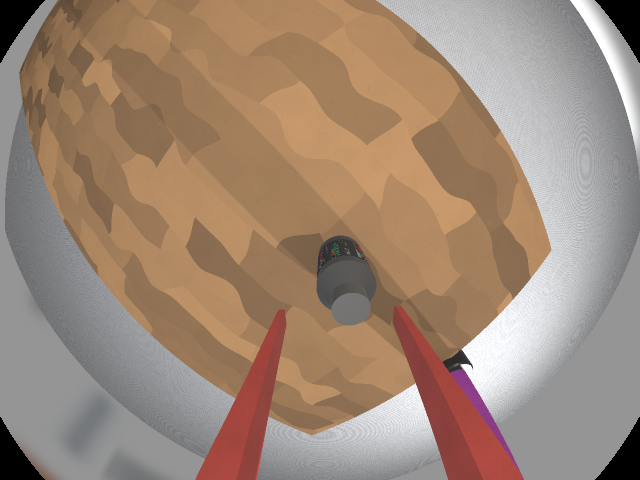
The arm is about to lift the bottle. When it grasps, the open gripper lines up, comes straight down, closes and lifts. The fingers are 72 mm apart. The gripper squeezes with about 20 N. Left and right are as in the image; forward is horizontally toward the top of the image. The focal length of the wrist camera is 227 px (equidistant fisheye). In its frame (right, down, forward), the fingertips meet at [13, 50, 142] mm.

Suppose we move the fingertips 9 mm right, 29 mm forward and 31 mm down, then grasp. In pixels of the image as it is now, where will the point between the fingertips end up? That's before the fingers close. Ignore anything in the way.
[350, 258]

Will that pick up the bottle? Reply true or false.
false

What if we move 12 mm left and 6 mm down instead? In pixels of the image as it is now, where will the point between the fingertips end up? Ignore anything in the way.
[321, 311]

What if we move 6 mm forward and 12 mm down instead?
[339, 299]

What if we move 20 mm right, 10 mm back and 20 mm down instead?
[364, 311]

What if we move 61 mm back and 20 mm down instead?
[335, 358]

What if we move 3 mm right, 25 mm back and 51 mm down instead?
[339, 306]

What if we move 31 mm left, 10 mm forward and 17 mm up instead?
[288, 319]

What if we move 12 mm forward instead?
[341, 301]

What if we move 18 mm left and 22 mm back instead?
[313, 341]
